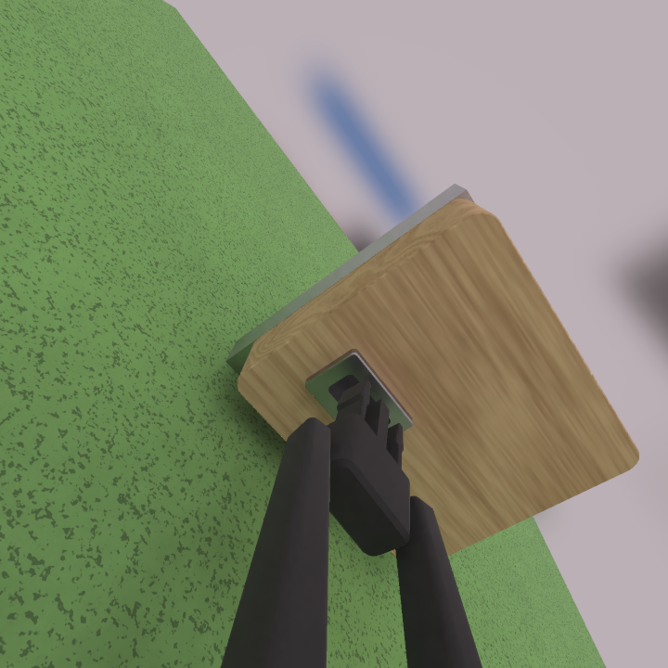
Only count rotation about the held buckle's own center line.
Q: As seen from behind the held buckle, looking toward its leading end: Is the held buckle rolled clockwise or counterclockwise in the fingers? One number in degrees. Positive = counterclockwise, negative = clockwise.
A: -11.4
